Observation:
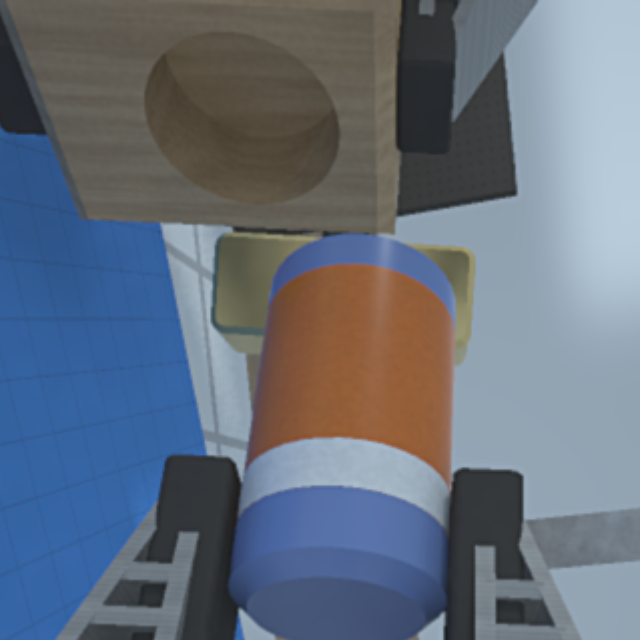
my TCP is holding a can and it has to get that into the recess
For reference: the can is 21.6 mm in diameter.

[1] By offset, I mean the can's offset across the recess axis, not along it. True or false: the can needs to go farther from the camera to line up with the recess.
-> False
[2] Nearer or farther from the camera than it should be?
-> farther
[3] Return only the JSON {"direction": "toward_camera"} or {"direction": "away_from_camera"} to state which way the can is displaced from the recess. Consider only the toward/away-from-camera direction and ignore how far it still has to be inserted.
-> {"direction": "away_from_camera"}
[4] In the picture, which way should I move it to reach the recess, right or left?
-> left
